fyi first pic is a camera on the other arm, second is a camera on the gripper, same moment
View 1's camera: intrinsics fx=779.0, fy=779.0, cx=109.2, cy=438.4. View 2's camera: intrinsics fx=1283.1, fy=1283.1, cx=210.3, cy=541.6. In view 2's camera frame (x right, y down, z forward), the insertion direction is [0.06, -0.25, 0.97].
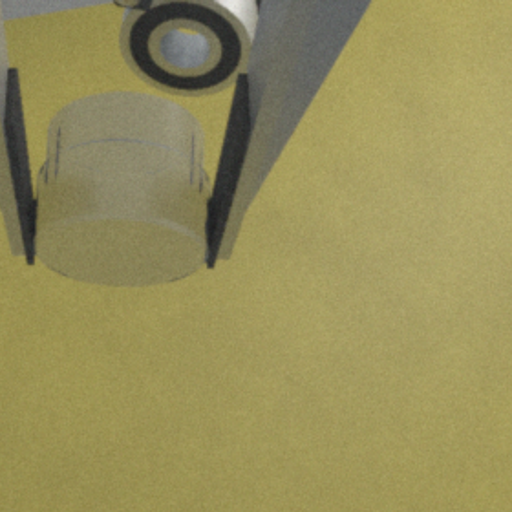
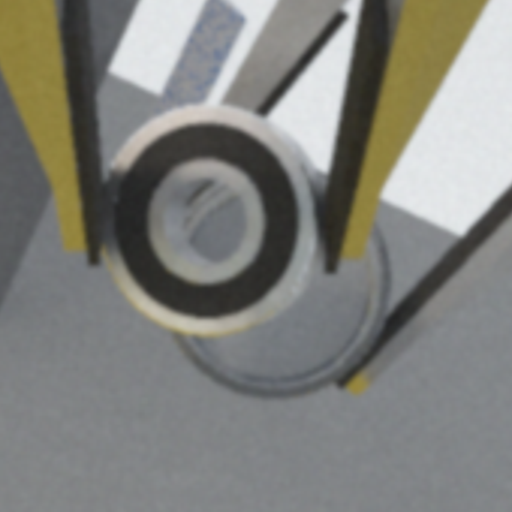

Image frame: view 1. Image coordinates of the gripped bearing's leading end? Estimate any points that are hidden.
(184, 48)
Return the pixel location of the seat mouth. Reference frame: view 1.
(125, 138)
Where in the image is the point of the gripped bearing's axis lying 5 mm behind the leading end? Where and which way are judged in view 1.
(188, 28)
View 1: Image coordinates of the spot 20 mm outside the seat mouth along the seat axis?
(130, 45)
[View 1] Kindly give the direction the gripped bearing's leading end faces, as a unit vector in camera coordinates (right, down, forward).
[-0.19, 0.94, -0.28]
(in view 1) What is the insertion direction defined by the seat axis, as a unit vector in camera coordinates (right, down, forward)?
[-0.05, 0.99, -0.17]
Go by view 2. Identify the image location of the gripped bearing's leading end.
(222, 222)
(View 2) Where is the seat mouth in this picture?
(274, 288)
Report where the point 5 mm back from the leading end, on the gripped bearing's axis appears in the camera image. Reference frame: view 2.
(212, 222)
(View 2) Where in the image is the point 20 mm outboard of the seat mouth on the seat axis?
(272, 298)
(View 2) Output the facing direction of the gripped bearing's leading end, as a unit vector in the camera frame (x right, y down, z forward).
[0.24, -0.24, 0.94]
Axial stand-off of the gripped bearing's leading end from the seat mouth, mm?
17.9 mm
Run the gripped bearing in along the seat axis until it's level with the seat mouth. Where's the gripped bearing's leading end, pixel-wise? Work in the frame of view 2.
(228, 221)
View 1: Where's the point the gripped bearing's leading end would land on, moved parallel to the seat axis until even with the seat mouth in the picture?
(181, 134)
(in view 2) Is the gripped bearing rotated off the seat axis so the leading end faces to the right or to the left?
Right
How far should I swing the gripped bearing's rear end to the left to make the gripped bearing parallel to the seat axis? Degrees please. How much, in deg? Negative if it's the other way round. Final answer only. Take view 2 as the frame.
-10
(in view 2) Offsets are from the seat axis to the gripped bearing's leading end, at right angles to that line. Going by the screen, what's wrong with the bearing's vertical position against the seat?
It's high
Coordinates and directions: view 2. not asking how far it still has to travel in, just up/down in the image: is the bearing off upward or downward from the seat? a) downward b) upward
b
